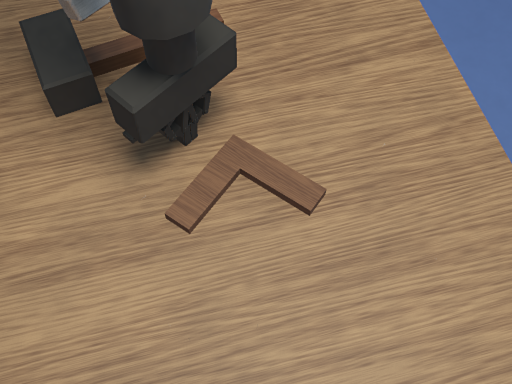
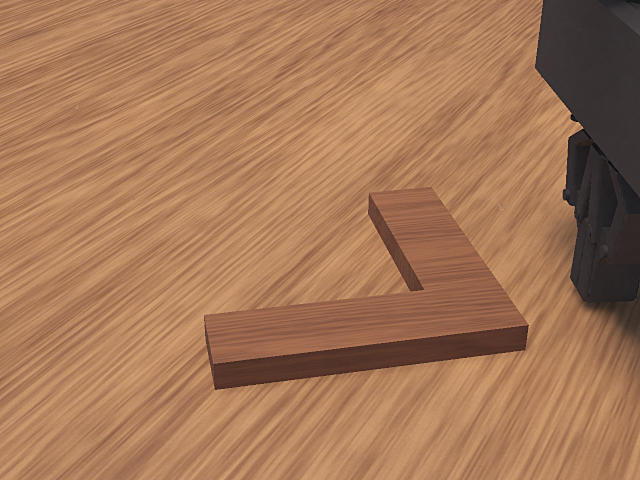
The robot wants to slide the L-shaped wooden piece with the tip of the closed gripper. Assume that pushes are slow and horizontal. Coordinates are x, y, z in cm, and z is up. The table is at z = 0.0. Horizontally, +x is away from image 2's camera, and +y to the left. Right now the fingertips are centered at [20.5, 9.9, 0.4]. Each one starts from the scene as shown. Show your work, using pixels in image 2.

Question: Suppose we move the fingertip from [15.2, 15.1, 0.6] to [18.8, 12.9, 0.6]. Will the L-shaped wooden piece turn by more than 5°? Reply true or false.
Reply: Center of mass: [393, 292]
Path: [488, 367] to [532, 309]
Looking along the push, its line passes 4.9 cm right of the center of mass.
Pushing on the right turns it counterclockwise.
Answer: true

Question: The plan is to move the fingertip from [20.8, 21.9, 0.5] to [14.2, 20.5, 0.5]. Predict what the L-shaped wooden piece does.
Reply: Center of mass: [393, 292]
Path: [292, 280] to [330, 388]
Looking along the push, its line passes 3.6 cm right of the center of mass.
Pushing on the right turns it counterclockwise.
Answer: It slides, and turns counterclockwise by about 40° (seen from above).

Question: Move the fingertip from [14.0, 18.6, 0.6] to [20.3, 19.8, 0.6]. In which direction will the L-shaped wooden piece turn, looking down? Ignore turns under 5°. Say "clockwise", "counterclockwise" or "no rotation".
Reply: Center of mass: [393, 292]
Path: [387, 391] to [347, 286]
Looking along the push, its line passes 1.7 cm left of the center of mass.
Pushing on the left turns it clockwise.
Answer: clockwise

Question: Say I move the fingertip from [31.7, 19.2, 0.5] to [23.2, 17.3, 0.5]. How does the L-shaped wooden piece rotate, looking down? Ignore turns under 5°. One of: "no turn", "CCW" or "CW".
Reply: Center of mass: [393, 292]
Path: [353, 161] to [404, 250]
Looking along the push, its line passes 1.3 cm left of the center of mass.
Pushing on the left turns it clockwise.
Answer: CW

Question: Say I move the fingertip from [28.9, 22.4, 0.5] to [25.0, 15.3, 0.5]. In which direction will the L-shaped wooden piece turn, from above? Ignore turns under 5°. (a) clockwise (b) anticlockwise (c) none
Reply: Center of mass: [393, 292]
Path: [285, 187] to [448, 229]
Looking along the push, its line passes 5.7 cm left of the center of mass.
Pushing on the left turns it clockwise.
Answer: a

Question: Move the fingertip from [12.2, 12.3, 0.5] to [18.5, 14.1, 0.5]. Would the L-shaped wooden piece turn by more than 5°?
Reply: Center of mass: [393, 292]
Path: [593, 430] to [503, 316]
Looking along the push, its line passes 3.4 cm right of the center of mass.
Pushing on the right turns it counterclockwise.
Answer: Yes.
